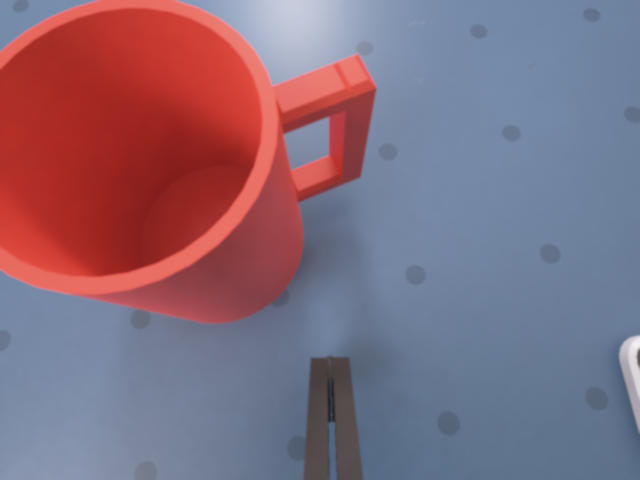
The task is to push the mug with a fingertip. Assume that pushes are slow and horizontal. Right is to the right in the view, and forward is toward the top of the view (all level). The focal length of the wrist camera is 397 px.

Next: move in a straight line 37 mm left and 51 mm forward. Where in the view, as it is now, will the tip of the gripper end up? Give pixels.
(241, 246)

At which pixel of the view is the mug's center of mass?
(207, 201)

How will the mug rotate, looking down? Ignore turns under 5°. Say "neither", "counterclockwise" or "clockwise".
neither
